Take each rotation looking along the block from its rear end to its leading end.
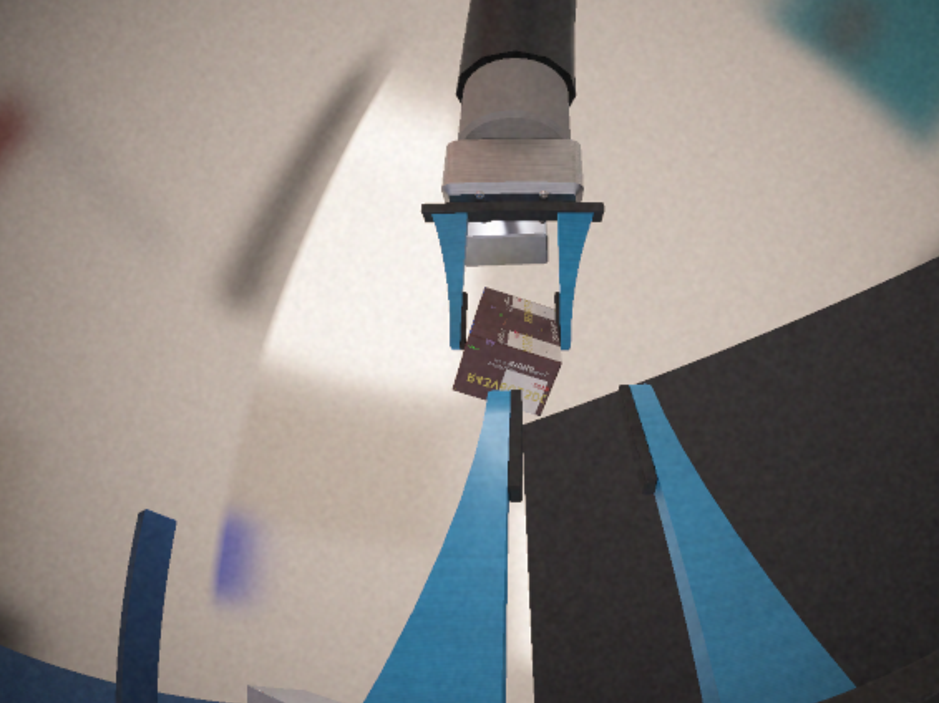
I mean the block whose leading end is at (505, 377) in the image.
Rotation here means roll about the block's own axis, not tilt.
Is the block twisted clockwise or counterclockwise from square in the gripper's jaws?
Counterclockwise
